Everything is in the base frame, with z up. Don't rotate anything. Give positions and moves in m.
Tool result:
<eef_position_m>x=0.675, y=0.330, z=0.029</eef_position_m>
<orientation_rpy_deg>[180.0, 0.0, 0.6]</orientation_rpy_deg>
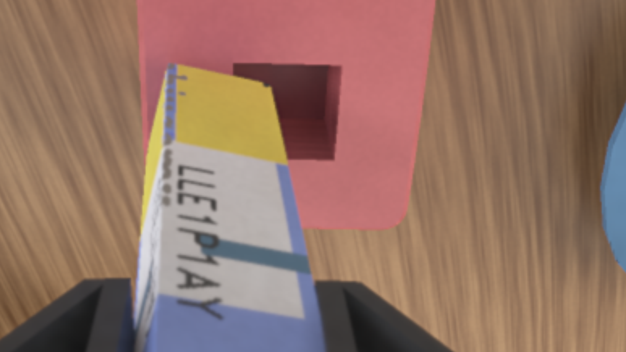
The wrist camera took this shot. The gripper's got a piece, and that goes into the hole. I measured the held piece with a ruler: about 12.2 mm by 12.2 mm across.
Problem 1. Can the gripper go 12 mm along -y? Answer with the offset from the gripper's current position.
x=0.000, y=-0.012, z=0.000

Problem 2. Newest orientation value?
[180.0, 0.0, 0.6]
